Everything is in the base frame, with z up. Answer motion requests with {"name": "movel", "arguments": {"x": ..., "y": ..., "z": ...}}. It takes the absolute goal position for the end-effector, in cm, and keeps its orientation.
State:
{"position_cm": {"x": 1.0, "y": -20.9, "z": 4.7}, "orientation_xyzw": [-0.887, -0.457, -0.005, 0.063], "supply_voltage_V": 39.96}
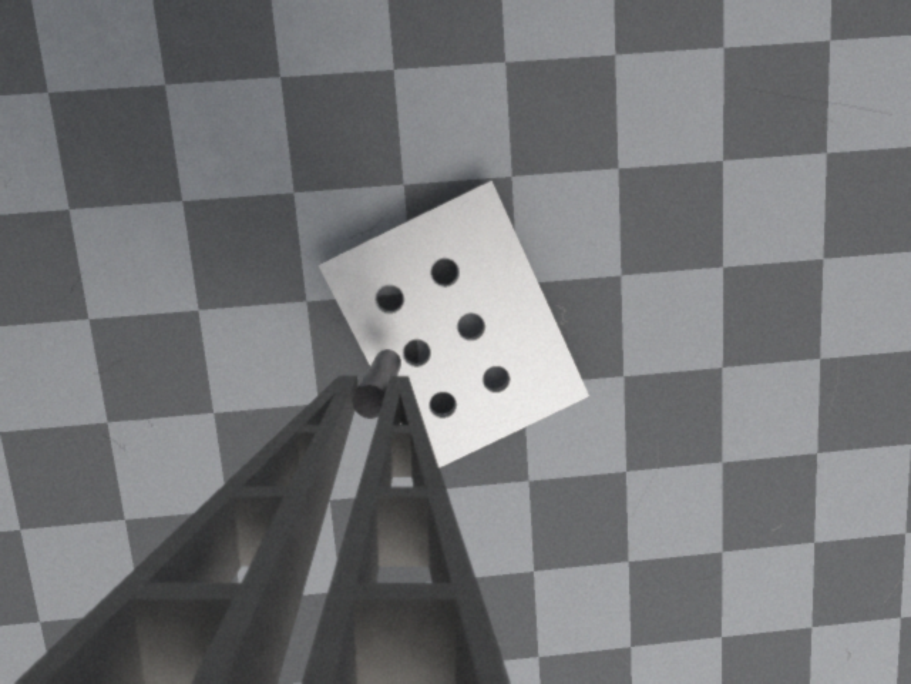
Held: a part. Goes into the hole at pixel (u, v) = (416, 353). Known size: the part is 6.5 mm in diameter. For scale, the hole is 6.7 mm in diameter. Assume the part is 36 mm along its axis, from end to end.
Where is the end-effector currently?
{"x": 1.0, "y": -20.9, "z": 4.7}
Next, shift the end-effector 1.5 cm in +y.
{"name": "movel", "arguments": {"x": 1.0, "y": -19.4, "z": 4.7}}
